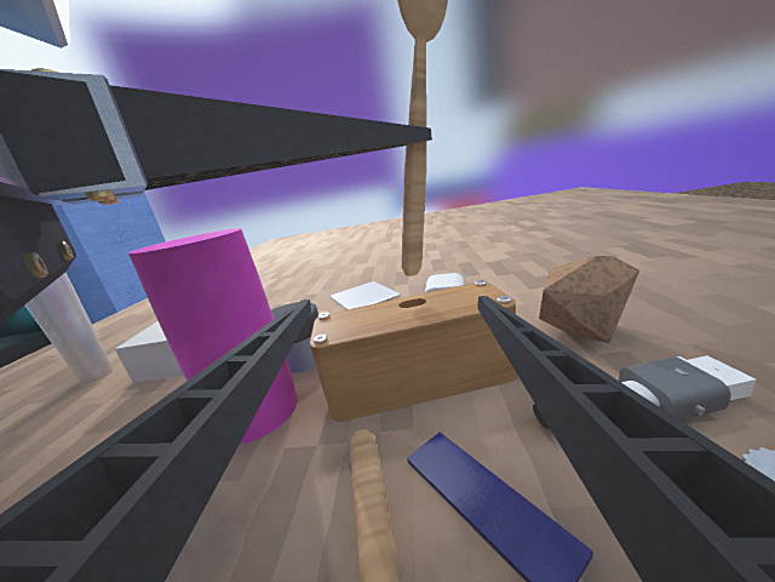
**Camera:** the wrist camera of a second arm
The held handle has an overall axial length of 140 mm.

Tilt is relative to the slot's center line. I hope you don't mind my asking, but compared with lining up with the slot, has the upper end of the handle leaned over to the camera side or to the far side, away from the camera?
Far side

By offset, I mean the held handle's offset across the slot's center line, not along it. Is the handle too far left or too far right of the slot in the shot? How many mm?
Right, 1.7 mm

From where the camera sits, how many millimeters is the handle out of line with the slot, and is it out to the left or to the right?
1.7 mm, to the right

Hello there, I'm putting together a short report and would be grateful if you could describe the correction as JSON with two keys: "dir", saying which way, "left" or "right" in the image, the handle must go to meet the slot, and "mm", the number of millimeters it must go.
{"dir": "left", "mm": 1.7}

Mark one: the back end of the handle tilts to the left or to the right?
right
